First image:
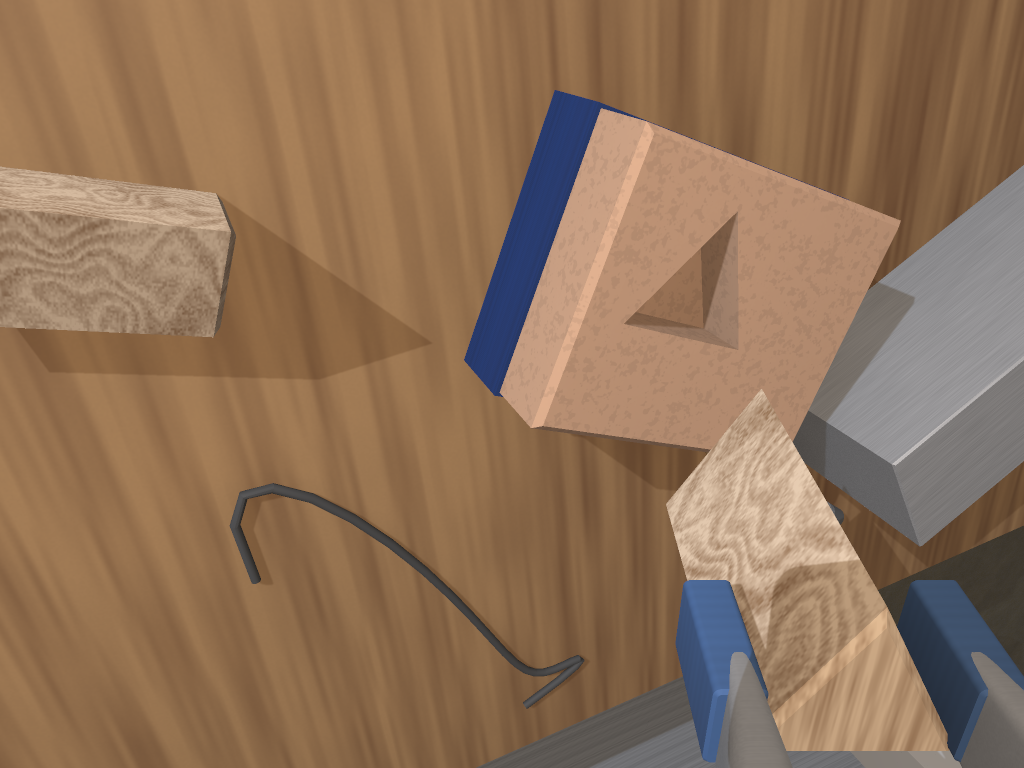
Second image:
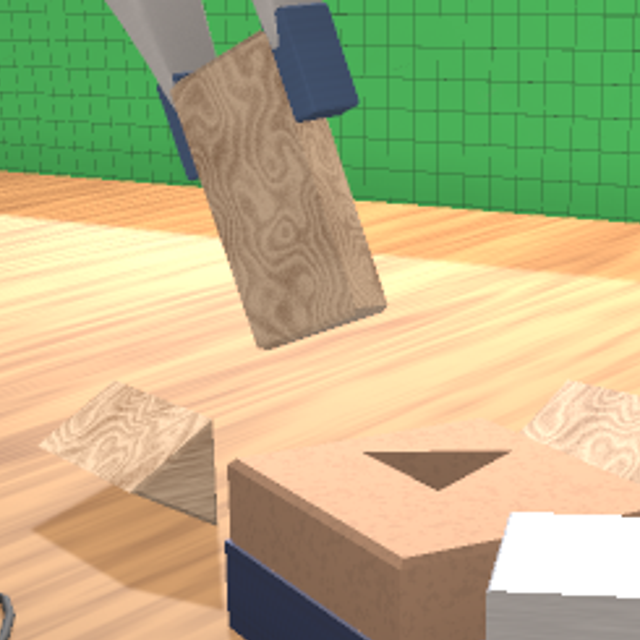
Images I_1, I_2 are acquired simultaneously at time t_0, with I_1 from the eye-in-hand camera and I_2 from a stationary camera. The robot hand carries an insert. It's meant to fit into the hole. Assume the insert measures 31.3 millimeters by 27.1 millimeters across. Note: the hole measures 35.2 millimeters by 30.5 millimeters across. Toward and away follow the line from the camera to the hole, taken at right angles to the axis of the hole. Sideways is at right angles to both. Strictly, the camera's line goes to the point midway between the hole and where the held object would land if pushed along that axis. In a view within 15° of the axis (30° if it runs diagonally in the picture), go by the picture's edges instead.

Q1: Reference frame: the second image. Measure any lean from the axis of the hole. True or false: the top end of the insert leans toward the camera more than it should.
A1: False
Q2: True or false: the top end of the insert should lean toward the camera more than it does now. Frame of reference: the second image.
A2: True
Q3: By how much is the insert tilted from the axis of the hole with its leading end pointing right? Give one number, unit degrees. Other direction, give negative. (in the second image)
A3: 18
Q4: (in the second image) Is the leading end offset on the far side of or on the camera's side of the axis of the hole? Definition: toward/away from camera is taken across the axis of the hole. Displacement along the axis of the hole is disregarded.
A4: Camera's side
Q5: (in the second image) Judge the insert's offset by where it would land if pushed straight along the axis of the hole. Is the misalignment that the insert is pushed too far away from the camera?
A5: No
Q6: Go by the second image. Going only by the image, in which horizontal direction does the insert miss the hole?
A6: Leftward
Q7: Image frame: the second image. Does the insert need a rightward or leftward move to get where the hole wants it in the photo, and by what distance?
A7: Rightward, 22.2 mm
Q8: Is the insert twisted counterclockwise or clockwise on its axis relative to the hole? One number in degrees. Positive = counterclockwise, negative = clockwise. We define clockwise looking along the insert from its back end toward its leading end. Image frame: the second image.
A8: 21
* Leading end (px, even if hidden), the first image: [746, 464]
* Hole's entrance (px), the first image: [701, 296]
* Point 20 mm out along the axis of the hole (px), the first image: [757, 329]
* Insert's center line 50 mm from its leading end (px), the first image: [835, 656]
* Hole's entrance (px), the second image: [437, 464]
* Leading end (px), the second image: [335, 326]
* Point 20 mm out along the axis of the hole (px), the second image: [437, 377]
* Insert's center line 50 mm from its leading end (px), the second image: [259, 98]
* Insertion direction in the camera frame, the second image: [0.03, 0.92, 0.38]
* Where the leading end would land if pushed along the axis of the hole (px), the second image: [338, 479]
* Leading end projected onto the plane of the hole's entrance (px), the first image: [655, 391]
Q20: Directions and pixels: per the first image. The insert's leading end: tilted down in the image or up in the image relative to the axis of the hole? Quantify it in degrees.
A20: Up, 15°
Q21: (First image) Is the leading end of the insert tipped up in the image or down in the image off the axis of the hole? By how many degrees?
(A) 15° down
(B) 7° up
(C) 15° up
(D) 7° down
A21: C
